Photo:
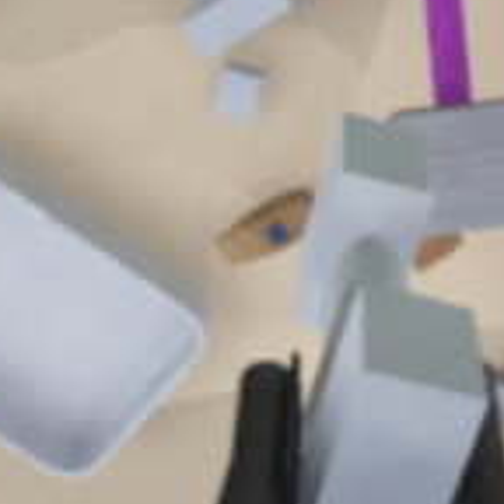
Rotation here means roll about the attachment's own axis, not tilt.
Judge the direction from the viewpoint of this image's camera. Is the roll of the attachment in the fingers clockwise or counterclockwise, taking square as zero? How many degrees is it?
Clockwise, 18°
